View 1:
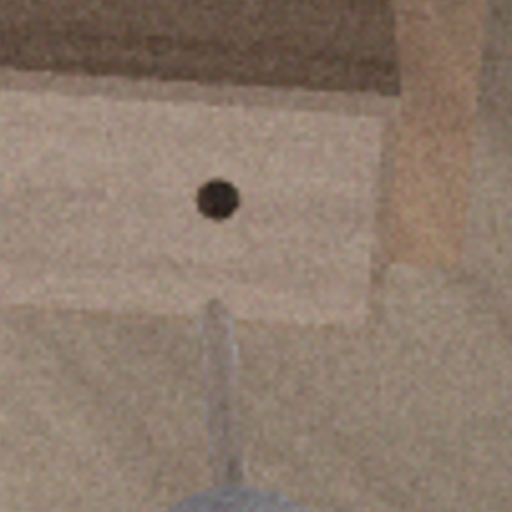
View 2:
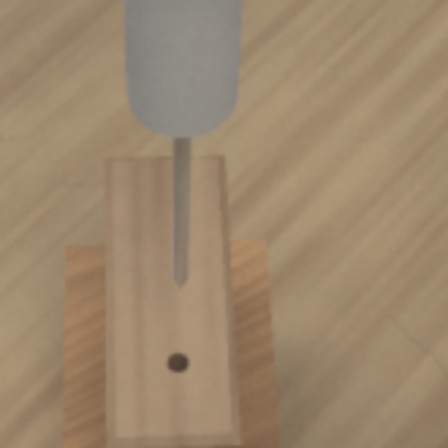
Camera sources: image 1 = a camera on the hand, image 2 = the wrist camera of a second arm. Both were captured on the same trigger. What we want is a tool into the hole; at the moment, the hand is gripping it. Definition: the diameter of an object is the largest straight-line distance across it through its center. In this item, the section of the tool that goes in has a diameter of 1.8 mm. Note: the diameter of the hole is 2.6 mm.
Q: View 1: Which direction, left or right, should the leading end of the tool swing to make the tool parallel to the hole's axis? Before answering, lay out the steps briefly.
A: Leading end at (214, 298)
20 mm back along its center line: (224, 435)
If it were straight, that would be at (208, 435)
The difference has a component of 15.9 px right
At about 19.29 px/mm, that's 15.9 / 19.29 = 0.8 mm
Its tail end leans asin(0.8 / 20) = 2° that way, so its leading end points left
=> right
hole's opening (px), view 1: (217, 200)
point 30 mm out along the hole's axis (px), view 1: (210, 386)
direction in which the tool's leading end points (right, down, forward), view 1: [-0.04, -0.32, 0.95]
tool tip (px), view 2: (181, 287)
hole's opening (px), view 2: (178, 362)
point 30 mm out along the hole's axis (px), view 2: (177, 227)
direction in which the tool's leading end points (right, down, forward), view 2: [-0.05, 0.56, 0.83]
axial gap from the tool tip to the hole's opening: 17.6 mm
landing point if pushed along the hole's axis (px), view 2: (181, 362)
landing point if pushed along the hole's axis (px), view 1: (218, 194)
